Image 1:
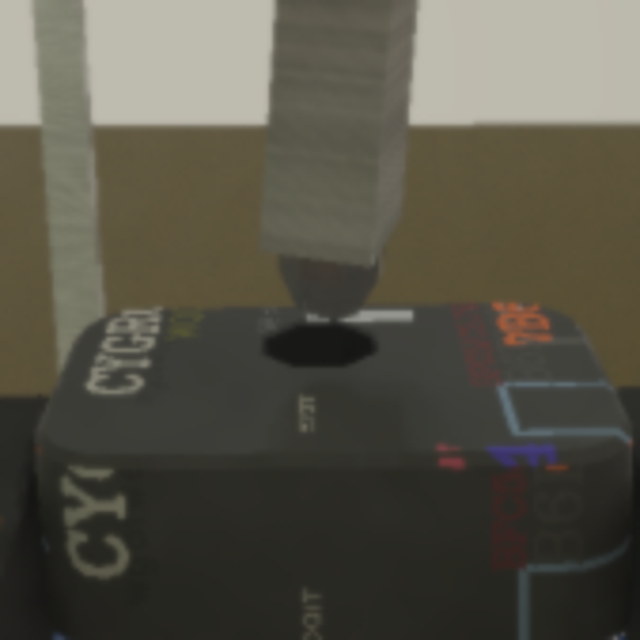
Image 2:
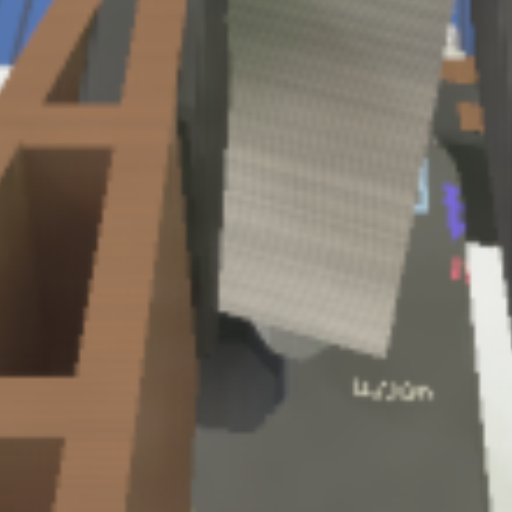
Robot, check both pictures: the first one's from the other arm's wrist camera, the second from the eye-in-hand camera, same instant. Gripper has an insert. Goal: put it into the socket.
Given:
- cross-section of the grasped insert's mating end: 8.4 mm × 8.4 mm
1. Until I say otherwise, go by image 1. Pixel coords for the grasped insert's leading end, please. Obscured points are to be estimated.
(328, 307)
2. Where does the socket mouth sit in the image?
(319, 343)
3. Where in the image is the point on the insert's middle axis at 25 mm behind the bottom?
(349, 12)
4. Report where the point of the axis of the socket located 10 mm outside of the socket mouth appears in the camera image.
(316, 234)
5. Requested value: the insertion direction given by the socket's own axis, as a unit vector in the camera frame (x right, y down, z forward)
[0.04, 0.98, 0.20]
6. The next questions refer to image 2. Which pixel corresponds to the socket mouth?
(228, 363)
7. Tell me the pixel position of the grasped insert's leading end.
(294, 326)
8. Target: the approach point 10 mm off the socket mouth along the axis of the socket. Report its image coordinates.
(239, 303)
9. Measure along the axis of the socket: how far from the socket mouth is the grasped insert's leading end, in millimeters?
5.3 mm
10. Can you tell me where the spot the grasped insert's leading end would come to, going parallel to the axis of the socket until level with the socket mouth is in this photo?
(287, 357)
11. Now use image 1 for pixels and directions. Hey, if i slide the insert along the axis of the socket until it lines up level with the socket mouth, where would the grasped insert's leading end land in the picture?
(330, 366)
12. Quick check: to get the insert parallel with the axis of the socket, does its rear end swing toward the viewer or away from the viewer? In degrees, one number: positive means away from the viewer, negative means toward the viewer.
-1.5
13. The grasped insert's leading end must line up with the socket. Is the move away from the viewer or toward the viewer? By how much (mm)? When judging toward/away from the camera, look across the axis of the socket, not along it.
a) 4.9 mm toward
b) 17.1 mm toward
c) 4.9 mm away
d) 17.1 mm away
c
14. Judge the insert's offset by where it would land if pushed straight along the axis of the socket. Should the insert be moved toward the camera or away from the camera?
away from the camera
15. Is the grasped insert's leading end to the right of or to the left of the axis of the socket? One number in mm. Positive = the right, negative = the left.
0.9
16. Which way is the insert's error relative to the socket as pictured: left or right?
Right
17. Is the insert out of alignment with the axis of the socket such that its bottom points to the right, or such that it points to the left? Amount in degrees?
left, 5.5°
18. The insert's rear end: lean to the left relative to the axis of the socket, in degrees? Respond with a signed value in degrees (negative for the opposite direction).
-5.5
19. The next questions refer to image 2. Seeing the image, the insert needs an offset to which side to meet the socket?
The left
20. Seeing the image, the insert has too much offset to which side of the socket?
The right
